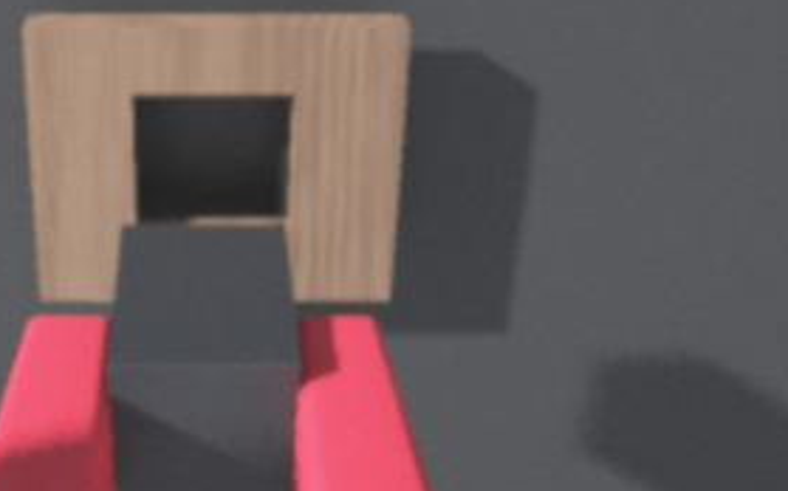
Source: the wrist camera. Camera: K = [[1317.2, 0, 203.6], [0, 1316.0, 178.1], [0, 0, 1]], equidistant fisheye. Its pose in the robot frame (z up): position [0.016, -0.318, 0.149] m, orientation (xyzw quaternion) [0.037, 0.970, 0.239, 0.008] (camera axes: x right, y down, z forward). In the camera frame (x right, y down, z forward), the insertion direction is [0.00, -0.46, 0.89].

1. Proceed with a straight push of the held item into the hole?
Not yet. Move the held item 1 mm right and 2 mm closer to the camera. Then push it straight in.
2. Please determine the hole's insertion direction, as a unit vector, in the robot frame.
[0.00, 0.00, -1.00]
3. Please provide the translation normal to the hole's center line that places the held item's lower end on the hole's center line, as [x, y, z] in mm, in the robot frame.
[-1.5, -2.0, 0.0]
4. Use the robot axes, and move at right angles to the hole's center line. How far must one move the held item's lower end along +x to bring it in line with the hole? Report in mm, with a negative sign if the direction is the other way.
-1
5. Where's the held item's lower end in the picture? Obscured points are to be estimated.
(203, 292)
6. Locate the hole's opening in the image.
(213, 167)
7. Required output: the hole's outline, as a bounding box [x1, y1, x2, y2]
[131, 94, 296, 236]
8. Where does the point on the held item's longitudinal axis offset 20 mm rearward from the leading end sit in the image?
(204, 408)
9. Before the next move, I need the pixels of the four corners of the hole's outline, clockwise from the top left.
(131, 94), (296, 94), (291, 236), (135, 236)
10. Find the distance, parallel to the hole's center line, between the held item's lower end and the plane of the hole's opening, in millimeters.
25 mm
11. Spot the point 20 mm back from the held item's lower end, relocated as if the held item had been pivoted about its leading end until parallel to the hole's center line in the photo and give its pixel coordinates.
(203, 408)
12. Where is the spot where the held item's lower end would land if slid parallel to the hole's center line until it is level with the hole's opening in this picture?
(202, 182)
